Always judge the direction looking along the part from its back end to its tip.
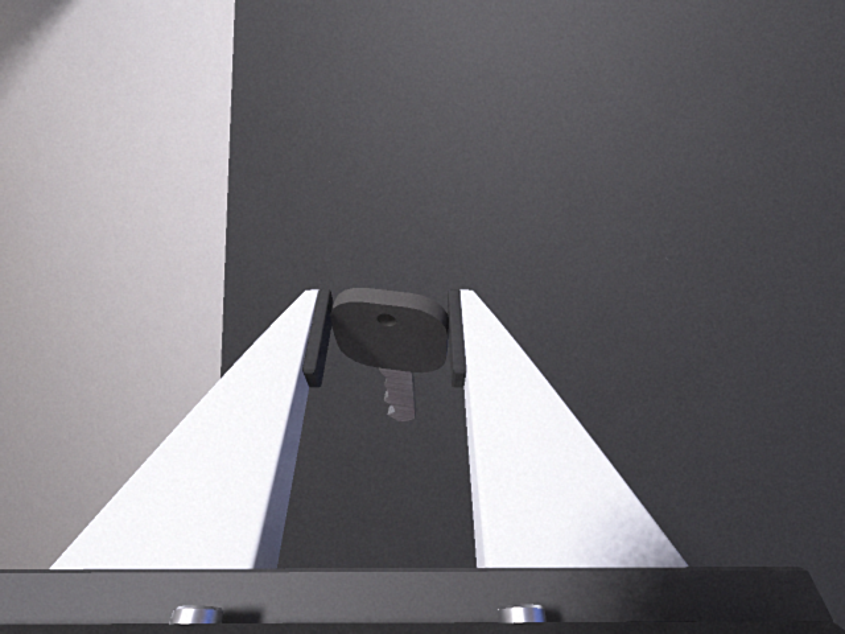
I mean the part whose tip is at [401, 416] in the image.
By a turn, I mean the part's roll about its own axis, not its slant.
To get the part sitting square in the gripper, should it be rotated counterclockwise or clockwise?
counterclockwise
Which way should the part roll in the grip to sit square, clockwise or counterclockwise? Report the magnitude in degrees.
counterclockwise, 9 degrees
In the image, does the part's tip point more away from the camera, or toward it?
away
